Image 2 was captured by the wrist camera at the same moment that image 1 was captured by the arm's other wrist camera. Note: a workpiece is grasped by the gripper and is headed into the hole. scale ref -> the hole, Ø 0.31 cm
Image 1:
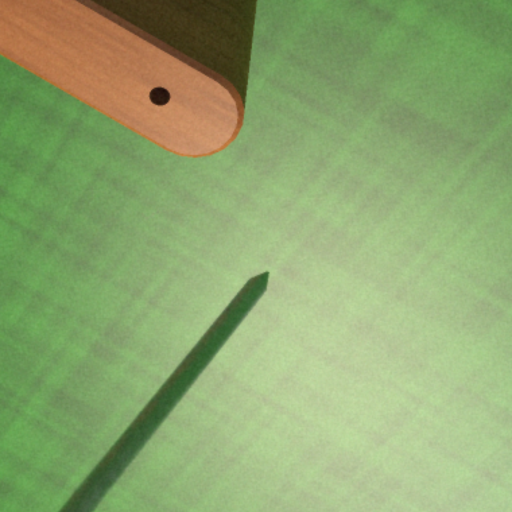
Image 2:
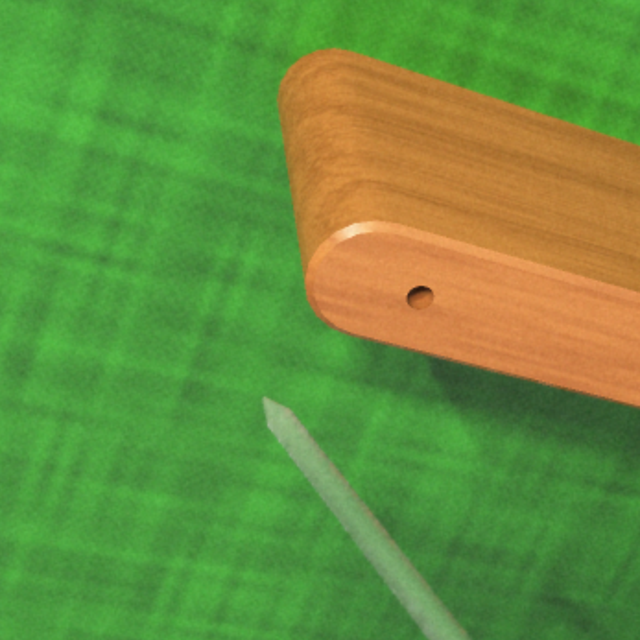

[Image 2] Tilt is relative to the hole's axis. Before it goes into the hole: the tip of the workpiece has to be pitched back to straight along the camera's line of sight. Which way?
Away from the lens
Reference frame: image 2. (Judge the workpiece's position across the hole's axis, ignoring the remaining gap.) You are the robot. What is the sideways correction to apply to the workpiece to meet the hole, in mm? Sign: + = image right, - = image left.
+16.9 mm
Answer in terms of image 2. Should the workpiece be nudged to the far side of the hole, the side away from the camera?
Yes
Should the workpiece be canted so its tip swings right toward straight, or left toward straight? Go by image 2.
Right
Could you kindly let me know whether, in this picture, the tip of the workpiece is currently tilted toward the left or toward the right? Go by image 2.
The tip is tilted toward the left.
